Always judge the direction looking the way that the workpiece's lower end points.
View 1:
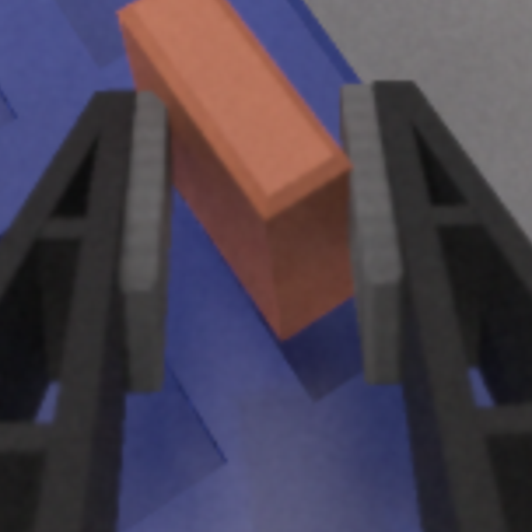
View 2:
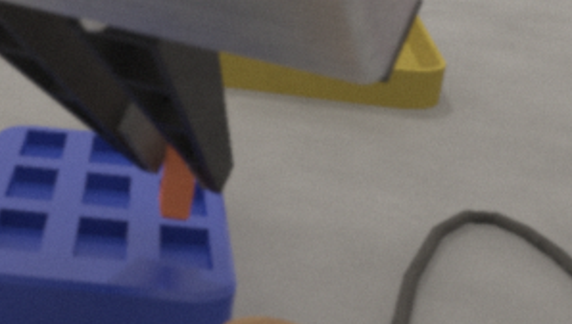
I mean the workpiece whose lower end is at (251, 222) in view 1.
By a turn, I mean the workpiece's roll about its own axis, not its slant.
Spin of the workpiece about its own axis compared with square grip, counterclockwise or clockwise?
counterclockwise
